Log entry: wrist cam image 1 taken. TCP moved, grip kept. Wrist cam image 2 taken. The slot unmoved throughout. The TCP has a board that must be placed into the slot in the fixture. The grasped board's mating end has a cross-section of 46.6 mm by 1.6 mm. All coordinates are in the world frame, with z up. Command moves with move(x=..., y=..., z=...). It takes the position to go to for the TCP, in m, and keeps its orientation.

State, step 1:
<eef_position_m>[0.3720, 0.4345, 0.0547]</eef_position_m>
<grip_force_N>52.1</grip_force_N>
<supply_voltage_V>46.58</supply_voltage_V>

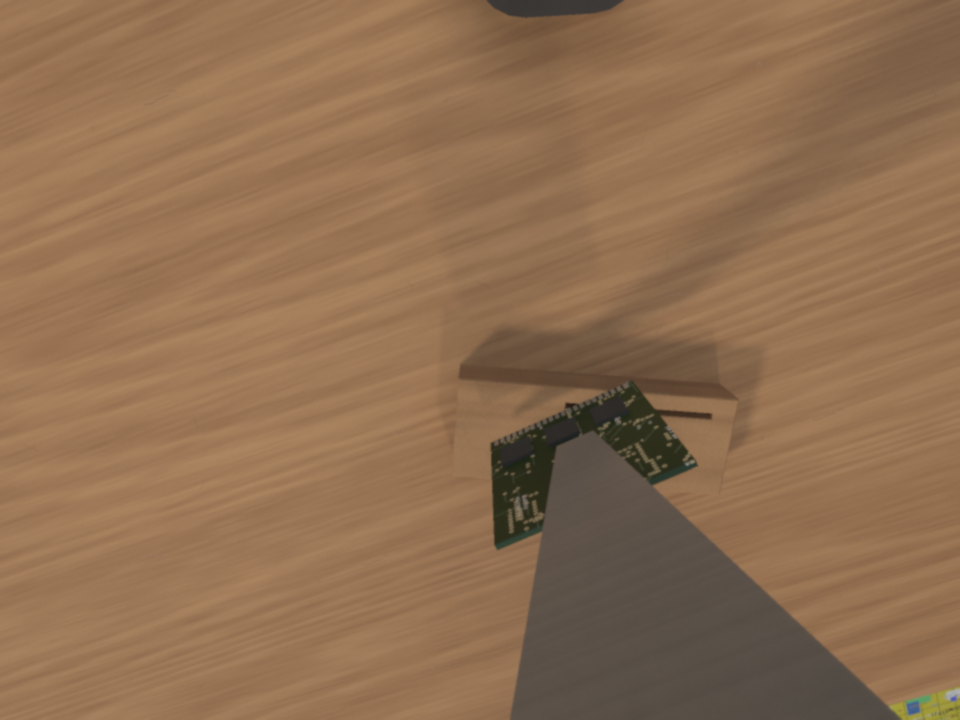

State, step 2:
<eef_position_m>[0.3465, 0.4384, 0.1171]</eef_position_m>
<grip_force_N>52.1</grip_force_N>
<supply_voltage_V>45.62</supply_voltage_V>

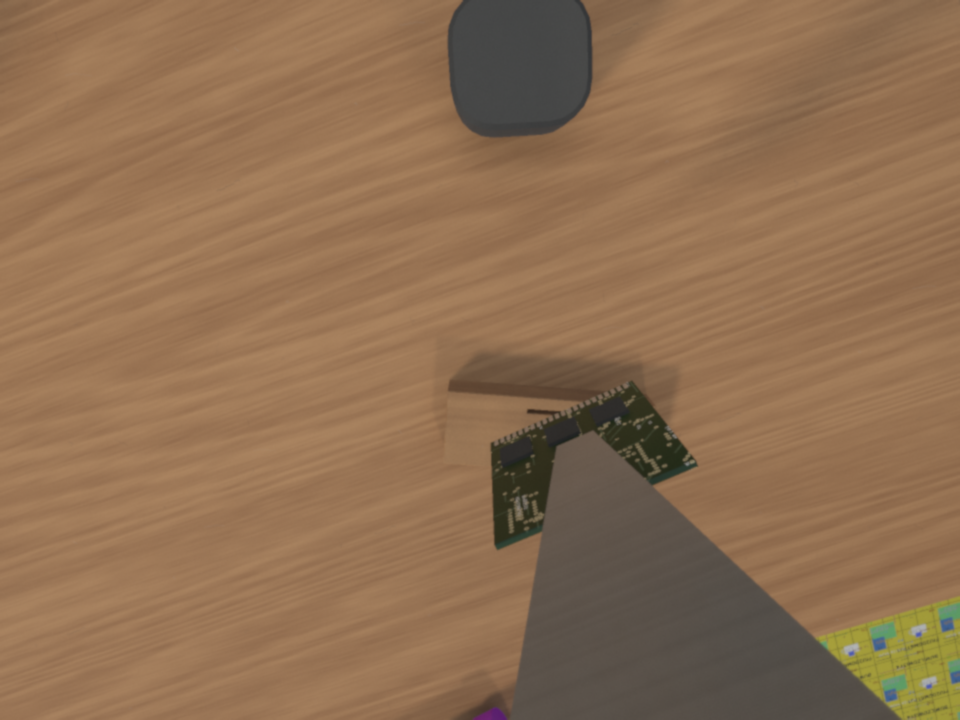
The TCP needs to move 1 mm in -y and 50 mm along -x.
move(x=0.2965, y=0.4374, z=0.1171)
